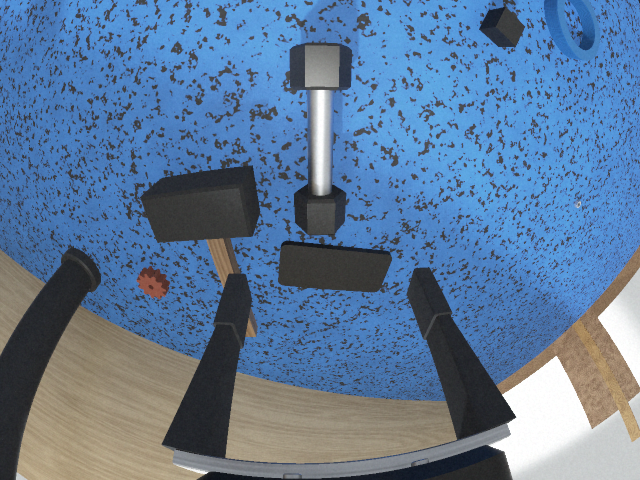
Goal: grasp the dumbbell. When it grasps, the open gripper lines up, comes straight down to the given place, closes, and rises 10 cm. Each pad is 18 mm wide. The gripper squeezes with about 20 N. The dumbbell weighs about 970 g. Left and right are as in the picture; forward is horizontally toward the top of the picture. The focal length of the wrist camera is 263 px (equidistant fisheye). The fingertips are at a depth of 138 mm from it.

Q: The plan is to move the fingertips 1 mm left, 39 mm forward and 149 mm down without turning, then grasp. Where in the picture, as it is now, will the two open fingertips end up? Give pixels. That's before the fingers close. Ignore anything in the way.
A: (273, 143) and (364, 142)

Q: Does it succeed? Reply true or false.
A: true
